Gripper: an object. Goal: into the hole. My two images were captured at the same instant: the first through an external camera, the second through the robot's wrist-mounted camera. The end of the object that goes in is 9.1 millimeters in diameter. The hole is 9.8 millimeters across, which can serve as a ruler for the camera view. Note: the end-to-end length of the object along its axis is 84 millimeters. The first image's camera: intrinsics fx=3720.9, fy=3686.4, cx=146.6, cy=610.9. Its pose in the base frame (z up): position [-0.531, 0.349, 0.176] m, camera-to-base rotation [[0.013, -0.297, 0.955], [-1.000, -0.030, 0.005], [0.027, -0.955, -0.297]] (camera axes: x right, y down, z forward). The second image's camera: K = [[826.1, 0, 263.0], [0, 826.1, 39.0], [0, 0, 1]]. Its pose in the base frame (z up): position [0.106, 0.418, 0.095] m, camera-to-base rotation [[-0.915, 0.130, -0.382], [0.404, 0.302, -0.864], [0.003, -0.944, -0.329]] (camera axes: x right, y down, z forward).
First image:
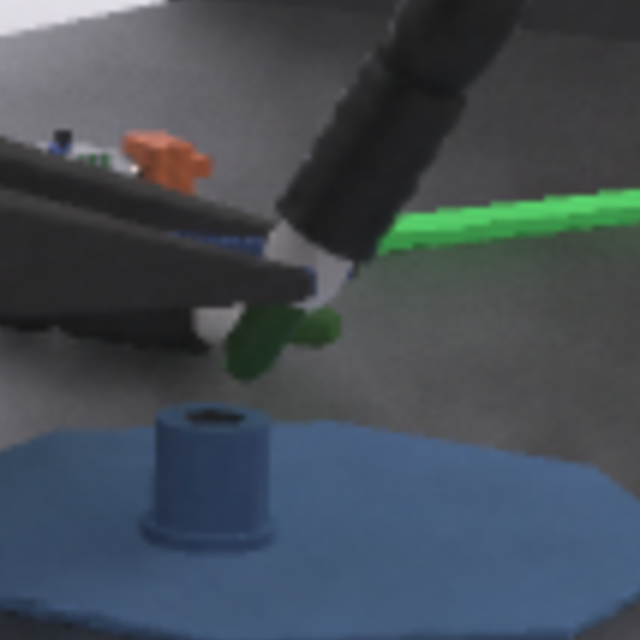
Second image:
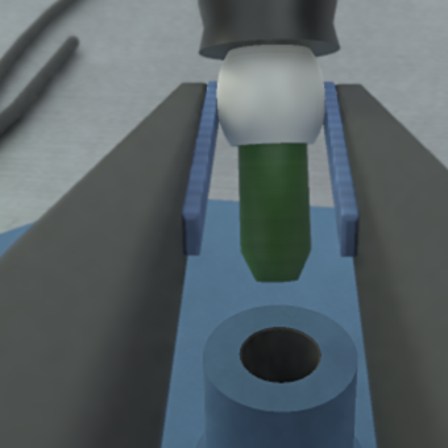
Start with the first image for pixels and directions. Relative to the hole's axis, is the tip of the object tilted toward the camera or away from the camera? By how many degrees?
away, 10°

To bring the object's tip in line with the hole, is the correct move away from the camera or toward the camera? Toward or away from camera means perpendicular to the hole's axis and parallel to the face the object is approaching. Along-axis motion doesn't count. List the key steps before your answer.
The first image: tip at (236, 372), hole at (213, 417)
The second image: tip at (277, 280), hole at (280, 353)
Let g be the gap along the axis, d the offset away from the first image's camera, and s the offset to the right in the first image
s ≈ 3.6 mm
In the first image it looks 7.6 mm out along the axis: 0.97 g + 0.25 d = 7.6
In the second image it looks -0.5 mm across the axis (right is positive): -0.91 d - 0.41 s = -0.5
Solving: g = 8.1 mm, d = -1.1 mm
Answer: away

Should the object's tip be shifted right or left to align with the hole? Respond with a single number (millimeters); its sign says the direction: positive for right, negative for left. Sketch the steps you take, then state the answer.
Tip at (236, 372), hole at (213, 417)
Gap along the axis ≈ 8.2 mm
Pushed straight in, it lands at (235, 419)
Its miss has a component of 21.9 px right
Scale that way ≈ 6.02 px/mm
Offset = 21.9 / 6.02 = 3.6 mm
Answer: -3.6

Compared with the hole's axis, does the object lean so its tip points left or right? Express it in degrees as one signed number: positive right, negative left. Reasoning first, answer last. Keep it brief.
Tip at (236, 372)
50 mm back along its center line: (390, 124)
If it were straight, that would be at (247, 73)
The difference has a component of 143.7 px right
At about 6.23 px/mm, that's 143.7 / 6.23 = 23.1 mm
Its rear end leans asin(23.1 / 50) = 28° that way, so its tip points left
Answer: -28
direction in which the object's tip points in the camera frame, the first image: [-0.48, 0.77, 0.42]
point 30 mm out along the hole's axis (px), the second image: (282, 136)
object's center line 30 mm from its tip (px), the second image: (269, 45)
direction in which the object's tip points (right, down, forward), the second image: [0.03, 0.98, -0.17]
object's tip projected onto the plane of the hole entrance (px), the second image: (276, 333)

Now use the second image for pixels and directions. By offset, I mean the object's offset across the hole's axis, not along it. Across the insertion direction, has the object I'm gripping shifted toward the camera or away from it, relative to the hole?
It has shifted away from the camera.

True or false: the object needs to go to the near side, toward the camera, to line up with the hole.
True

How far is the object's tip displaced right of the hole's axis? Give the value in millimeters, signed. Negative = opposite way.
-0.5
